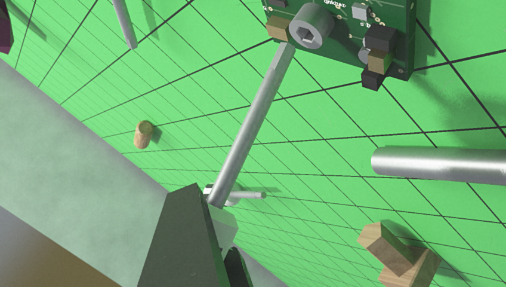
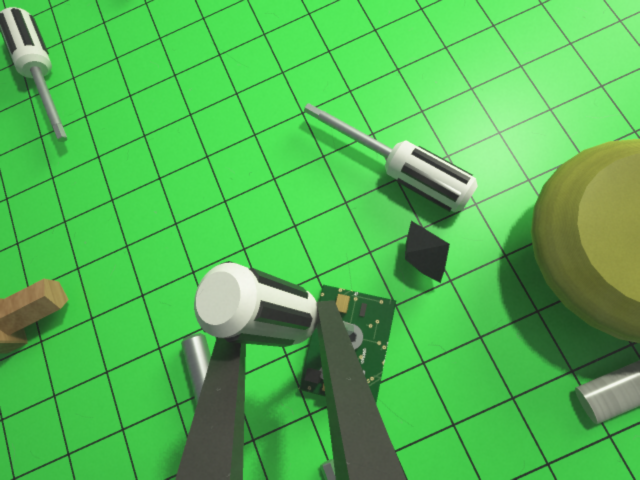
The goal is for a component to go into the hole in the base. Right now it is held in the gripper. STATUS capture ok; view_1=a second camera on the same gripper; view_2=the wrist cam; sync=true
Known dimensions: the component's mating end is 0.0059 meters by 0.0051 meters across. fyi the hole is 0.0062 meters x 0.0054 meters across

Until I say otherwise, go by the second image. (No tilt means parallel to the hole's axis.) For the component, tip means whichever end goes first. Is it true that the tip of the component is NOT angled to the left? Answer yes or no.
yes
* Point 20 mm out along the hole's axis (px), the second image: (347, 335)
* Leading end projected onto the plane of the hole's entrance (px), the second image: (349, 329)
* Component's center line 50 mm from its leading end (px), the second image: (304, 318)
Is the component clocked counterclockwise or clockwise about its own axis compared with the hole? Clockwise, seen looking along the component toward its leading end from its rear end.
Counterclockwise
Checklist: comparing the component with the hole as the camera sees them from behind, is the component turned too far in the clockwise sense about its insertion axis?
No
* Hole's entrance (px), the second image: (349, 336)
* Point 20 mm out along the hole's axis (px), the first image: (273, 80)
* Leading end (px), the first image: (288, 45)
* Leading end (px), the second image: (349, 329)
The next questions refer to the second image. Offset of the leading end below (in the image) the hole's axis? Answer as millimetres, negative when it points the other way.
-3
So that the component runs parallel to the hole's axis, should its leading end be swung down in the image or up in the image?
Up
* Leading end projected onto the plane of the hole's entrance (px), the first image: (297, 34)
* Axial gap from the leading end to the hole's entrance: 5 mm
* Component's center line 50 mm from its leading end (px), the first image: (223, 185)
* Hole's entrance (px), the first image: (305, 34)
